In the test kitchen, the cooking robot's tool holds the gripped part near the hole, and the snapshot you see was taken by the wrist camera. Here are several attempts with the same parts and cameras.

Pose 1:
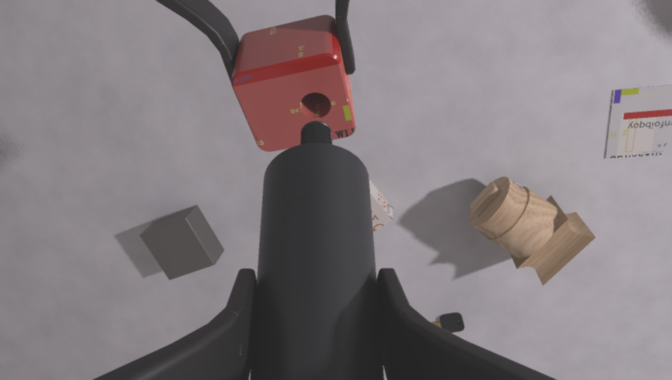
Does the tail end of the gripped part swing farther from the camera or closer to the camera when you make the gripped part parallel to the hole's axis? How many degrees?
0°
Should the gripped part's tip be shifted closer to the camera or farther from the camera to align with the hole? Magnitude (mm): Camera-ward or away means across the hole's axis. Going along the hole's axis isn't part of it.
0 mm
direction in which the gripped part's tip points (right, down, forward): [-0.02, -0.71, 0.71]

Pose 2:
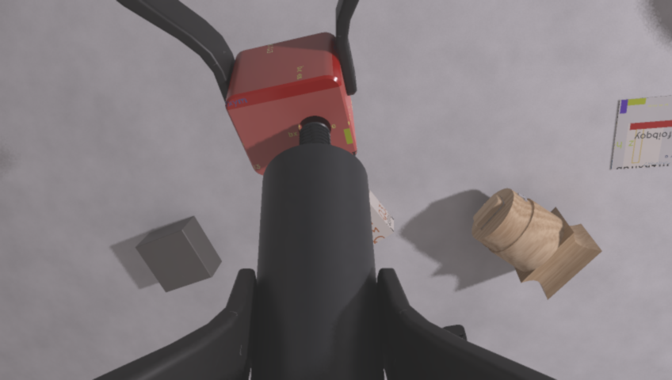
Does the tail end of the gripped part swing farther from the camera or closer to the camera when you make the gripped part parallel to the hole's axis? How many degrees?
0°
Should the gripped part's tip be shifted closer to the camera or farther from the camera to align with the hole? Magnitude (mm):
0 mm
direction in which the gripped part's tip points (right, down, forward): [-0.03, -0.70, 0.71]

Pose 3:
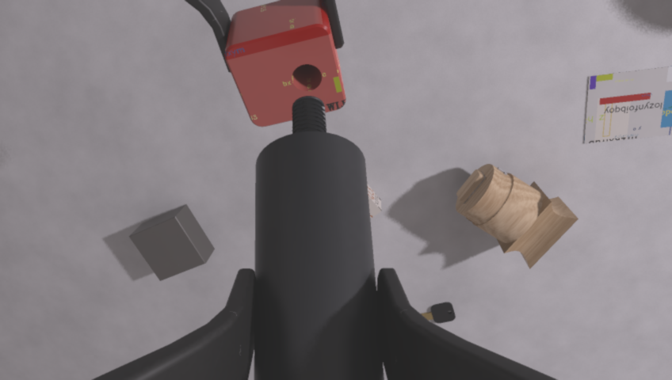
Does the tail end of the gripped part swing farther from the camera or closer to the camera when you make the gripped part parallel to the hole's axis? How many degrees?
closer, 11°
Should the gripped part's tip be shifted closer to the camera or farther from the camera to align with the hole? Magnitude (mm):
farther, 6 mm
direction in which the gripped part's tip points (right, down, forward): [-0.05, -0.82, 0.57]

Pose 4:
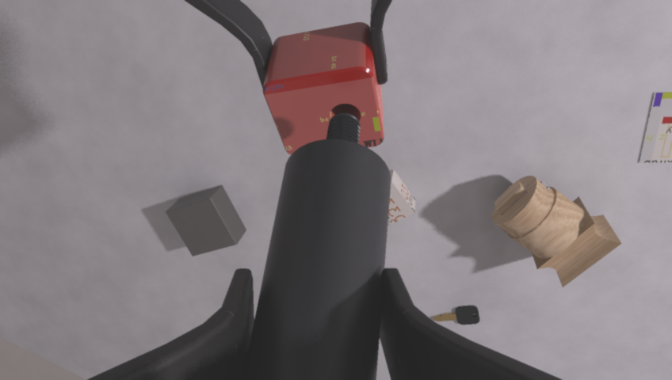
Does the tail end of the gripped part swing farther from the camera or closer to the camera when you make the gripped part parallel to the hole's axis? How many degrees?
0°
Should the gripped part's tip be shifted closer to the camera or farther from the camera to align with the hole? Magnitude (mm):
farther, 7 mm
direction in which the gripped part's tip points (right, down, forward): [0.11, -0.74, 0.66]

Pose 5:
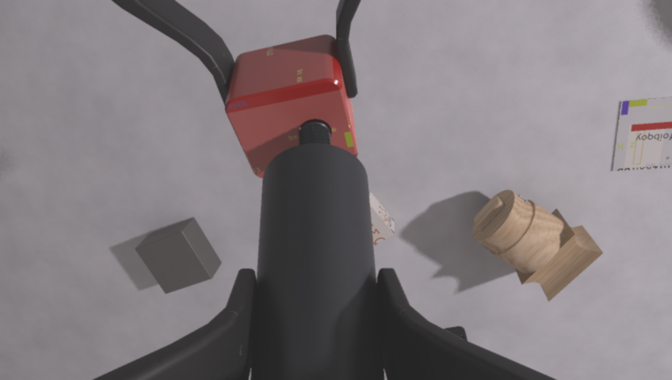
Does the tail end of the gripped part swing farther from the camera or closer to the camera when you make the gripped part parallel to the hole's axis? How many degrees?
0°
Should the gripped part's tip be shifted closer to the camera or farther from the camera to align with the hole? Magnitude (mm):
0 mm
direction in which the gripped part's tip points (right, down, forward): [-0.03, -0.70, 0.71]

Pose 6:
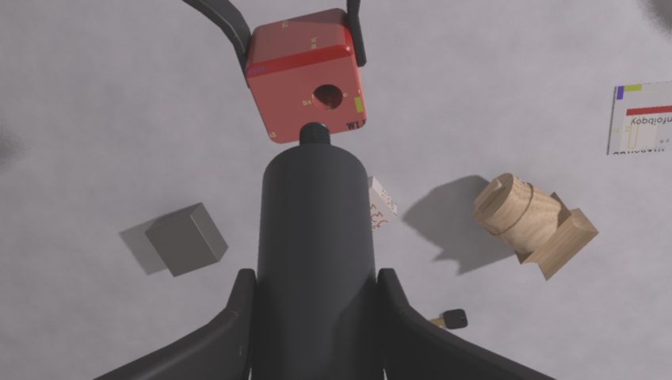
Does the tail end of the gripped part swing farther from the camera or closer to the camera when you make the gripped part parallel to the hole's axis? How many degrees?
0°
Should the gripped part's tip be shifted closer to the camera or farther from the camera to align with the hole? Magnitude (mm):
closer, 1 mm
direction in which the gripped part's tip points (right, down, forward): [-0.03, -0.70, 0.71]

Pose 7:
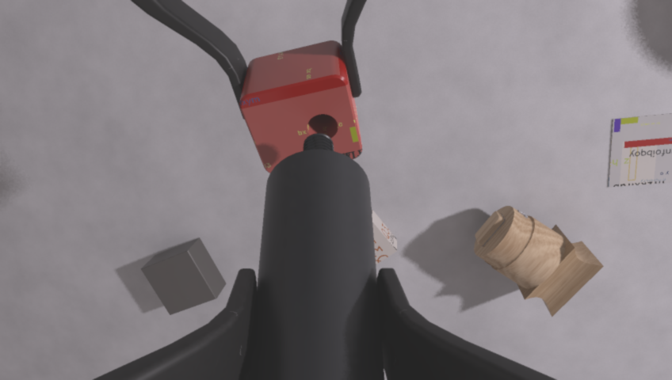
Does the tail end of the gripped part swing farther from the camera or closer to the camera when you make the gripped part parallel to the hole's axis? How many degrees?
0°
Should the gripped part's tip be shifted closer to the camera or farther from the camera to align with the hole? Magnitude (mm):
0 mm
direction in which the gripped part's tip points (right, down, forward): [-0.01, -0.65, 0.76]

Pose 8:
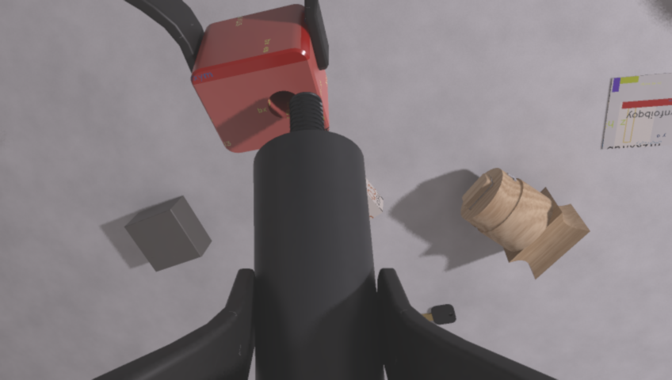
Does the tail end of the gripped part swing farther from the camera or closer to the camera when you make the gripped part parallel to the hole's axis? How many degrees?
closer, 9°
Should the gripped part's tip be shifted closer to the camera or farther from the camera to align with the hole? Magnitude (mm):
farther, 6 mm
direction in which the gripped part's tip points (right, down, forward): [-0.06, -0.84, 0.55]
